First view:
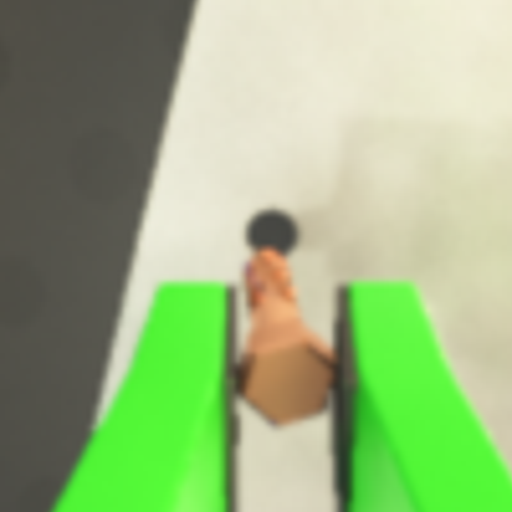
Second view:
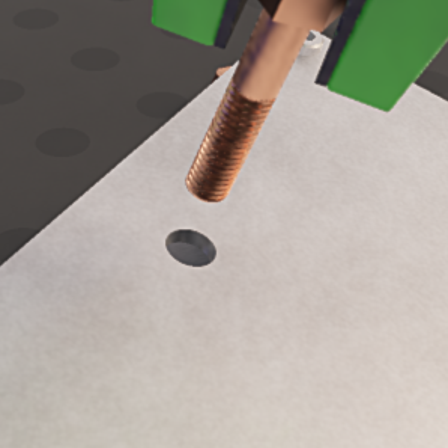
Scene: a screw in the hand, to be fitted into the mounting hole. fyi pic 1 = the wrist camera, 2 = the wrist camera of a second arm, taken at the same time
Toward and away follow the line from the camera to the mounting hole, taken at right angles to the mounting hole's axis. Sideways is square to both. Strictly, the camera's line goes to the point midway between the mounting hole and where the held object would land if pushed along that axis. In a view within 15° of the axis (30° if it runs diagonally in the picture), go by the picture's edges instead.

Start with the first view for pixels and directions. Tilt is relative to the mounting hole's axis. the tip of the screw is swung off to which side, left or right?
left

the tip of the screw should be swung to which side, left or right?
right

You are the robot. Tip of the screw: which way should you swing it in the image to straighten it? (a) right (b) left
a

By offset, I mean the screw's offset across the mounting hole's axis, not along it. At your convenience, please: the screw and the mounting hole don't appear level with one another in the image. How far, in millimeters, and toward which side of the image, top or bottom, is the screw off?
Toward the bottom, 2 mm

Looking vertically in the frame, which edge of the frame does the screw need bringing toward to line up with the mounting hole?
The top edge

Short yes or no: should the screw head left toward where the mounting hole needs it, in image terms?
No

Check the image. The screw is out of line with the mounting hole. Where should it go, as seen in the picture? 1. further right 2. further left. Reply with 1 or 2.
1

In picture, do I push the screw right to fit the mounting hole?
Yes

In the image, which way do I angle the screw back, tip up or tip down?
Tip down

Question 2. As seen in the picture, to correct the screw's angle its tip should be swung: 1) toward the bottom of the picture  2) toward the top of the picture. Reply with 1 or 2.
1

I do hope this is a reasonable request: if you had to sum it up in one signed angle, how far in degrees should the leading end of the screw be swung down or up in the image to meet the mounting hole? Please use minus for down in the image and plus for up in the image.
-3.2°
